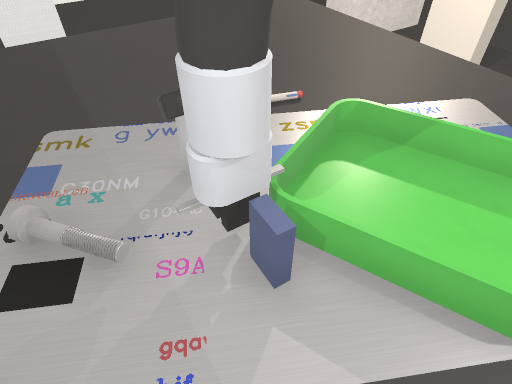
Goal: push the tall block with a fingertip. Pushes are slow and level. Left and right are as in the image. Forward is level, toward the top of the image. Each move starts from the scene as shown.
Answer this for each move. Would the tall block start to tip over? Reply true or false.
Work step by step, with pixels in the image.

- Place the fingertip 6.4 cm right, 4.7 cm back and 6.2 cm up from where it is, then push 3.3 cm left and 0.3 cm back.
Center of mass: (270, 242)
Path: (306, 216) to (267, 219)
The push is 7.2 cm up, and the edge of the base is 1.1 cm past the center of mass.
Tipping takes table friction over about 0.2, and most tables have more.
Answer: true

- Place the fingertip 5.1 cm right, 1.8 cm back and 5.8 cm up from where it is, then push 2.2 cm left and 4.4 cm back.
Center of mass: (270, 242)
Path: (288, 196) to (264, 233)
The push is 6.7 cm up, and the edge of the base is 1.1 cm past the center of mass.
Tipping takes table friction over about 0.2, and most tables have more.
Answer: true
